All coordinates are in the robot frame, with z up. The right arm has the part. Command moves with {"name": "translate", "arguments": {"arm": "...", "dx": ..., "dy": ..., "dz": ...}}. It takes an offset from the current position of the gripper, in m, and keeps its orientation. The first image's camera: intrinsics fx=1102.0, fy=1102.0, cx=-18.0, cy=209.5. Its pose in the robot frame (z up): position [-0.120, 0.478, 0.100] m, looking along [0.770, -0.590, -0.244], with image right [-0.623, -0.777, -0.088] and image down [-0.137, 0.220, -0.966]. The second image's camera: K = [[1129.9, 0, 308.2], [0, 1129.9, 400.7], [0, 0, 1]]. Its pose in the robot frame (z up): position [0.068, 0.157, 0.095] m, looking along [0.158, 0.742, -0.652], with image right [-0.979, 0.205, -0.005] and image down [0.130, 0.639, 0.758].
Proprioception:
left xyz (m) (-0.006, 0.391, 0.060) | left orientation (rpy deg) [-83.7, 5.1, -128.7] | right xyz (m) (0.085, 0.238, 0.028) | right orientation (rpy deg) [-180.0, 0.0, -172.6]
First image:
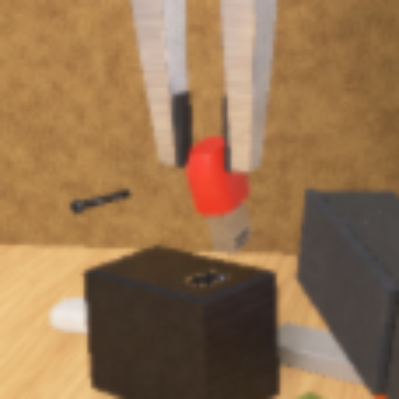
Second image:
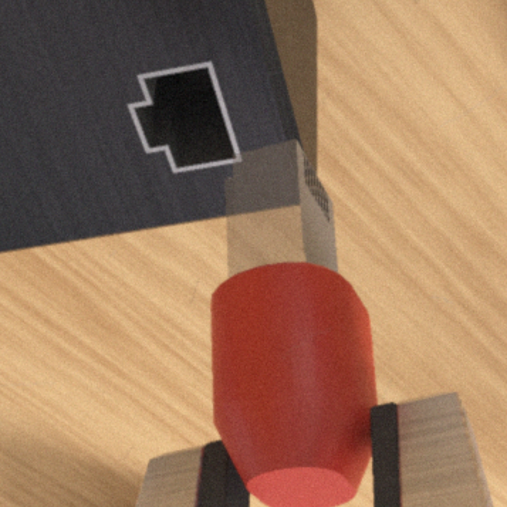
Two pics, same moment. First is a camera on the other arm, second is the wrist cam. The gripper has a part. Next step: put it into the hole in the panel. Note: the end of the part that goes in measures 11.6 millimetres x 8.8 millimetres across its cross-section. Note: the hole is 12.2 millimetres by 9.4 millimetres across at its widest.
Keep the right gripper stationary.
{"name": "translate", "arguments": {"arm": "right", "dx": 0.000, "dy": 0.000, "dz": 0.000}}
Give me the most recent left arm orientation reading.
[-83.7, 5.1, -128.7]
